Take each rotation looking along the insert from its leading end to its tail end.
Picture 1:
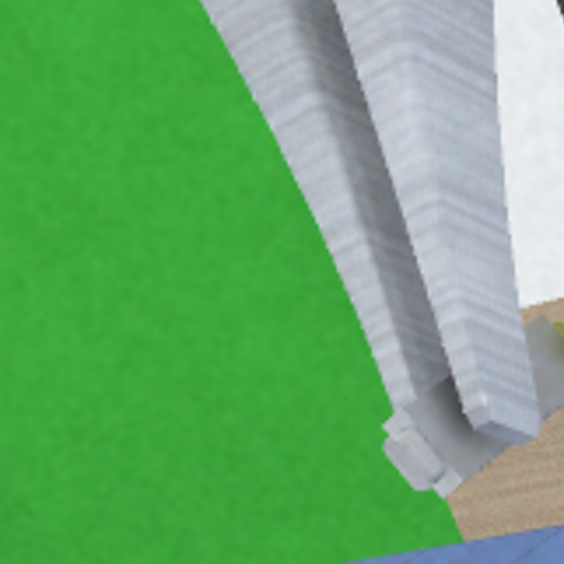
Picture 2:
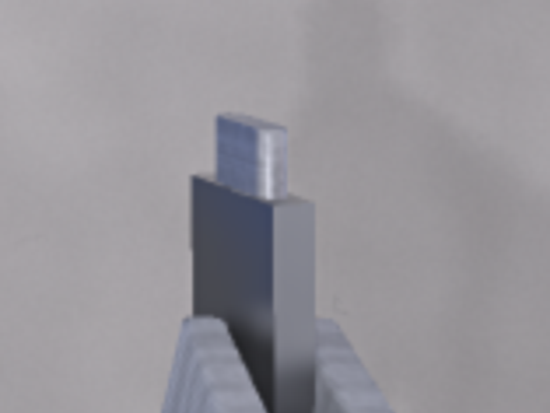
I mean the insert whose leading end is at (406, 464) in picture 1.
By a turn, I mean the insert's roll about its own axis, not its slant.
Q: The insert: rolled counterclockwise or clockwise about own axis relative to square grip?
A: Counterclockwise
